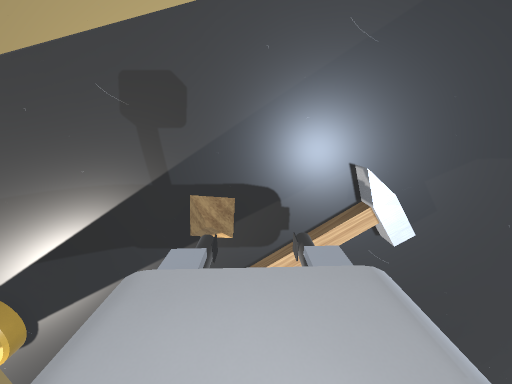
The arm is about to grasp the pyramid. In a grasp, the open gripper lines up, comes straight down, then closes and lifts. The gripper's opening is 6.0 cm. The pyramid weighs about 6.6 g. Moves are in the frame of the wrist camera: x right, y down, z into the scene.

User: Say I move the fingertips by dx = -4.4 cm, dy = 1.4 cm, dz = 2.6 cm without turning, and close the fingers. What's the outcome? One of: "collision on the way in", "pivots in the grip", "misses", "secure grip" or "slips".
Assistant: misses

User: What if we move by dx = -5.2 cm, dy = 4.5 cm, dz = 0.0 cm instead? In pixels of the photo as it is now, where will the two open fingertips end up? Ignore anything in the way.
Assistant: (151, 299) and (227, 298)

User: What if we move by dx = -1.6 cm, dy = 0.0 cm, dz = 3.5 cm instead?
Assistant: (207, 233) and (269, 232)

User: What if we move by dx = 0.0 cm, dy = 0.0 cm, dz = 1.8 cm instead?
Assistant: (221, 237) and (288, 236)

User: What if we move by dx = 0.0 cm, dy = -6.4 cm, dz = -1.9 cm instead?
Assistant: (212, 157) and (297, 156)

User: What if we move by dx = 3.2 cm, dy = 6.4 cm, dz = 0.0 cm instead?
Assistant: (257, 323) and (332, 321)

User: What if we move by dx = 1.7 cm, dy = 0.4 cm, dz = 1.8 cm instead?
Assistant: (240, 241) and (308, 240)
